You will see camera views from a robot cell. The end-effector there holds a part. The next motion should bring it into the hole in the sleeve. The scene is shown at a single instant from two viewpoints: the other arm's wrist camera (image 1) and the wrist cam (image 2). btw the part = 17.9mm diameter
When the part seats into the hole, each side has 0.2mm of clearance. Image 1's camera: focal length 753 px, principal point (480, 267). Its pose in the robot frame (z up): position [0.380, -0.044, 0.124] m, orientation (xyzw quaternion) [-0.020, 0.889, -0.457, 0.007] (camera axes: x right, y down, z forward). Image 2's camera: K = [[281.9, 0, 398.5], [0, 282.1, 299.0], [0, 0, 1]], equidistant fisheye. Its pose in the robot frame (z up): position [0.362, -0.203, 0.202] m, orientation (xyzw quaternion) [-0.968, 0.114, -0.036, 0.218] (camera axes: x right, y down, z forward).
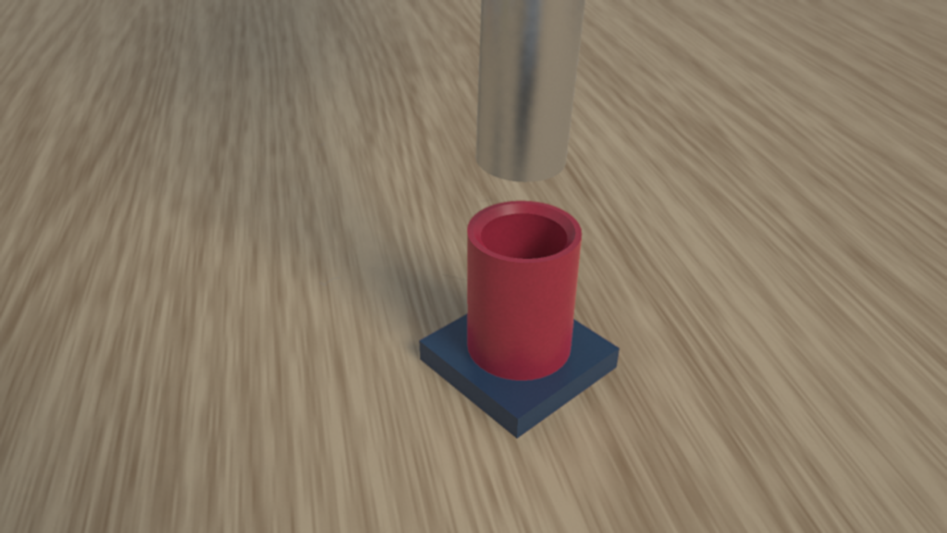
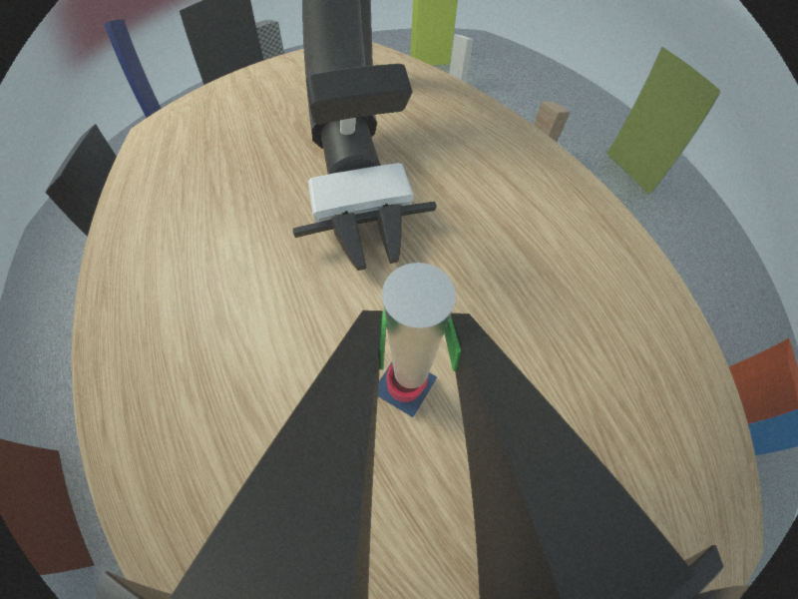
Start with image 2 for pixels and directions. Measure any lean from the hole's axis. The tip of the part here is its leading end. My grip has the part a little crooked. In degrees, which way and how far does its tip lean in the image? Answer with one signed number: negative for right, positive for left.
-2°

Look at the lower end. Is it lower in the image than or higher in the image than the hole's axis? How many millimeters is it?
0.0 mm

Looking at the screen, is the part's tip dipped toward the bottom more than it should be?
Yes

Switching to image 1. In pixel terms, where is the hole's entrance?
(524, 229)

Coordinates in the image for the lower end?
(520, 158)

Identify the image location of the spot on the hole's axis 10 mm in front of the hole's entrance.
(526, 188)

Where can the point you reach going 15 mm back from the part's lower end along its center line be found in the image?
(526, 87)

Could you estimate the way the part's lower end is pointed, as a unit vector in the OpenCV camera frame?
[-0.04, 0.79, 0.61]

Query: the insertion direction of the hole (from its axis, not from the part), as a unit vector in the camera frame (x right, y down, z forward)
[-0.01, 0.81, 0.58]

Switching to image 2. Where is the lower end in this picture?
(411, 371)

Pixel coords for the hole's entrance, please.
(407, 377)

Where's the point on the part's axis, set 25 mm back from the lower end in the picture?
(412, 359)

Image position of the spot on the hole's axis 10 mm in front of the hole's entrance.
(408, 374)

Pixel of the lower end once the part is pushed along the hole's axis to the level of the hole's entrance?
(409, 377)

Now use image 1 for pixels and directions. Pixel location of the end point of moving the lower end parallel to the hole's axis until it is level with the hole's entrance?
(517, 228)
